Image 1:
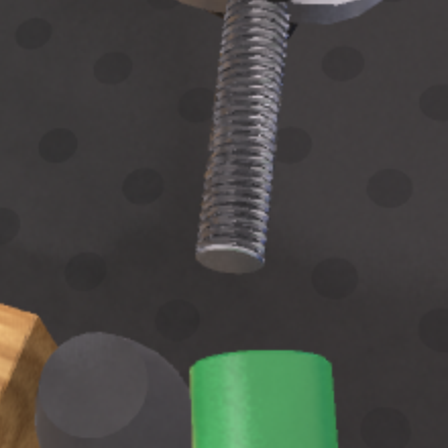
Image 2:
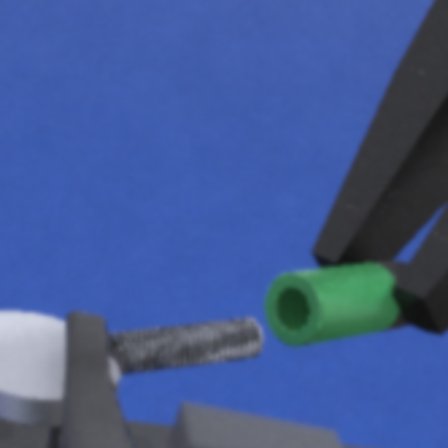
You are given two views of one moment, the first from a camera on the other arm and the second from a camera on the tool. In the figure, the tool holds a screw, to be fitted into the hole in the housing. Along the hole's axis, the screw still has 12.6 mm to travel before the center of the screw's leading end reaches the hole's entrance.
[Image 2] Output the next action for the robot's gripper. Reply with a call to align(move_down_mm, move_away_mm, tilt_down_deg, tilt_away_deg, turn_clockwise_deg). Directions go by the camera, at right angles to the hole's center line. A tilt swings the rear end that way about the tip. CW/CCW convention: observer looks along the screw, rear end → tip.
align(-4.1, 0.2, 2, -9, 0)

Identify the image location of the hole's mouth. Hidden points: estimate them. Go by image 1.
(259, 364)

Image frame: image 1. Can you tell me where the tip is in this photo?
(229, 261)

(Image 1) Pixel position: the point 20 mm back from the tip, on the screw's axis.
(247, 105)

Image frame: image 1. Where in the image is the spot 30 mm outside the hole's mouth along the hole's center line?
(244, 107)

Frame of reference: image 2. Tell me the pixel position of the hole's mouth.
(291, 309)

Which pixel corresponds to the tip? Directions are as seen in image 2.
(251, 337)

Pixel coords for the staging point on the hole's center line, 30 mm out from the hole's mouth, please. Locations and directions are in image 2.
(179, 326)

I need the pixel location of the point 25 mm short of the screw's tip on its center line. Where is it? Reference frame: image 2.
(137, 351)

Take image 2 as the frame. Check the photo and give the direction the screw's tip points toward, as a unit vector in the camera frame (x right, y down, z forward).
[0.90, -0.09, 0.43]

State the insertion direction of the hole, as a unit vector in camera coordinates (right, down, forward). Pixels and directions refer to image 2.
[0.81, -0.11, 0.58]

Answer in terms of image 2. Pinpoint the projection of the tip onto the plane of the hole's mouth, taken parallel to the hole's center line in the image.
(295, 330)

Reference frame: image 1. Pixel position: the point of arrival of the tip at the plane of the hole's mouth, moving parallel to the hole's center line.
(235, 371)

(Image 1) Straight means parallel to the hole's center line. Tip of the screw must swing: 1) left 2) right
2

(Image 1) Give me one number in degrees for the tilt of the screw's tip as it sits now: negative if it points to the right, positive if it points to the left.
+8.7°
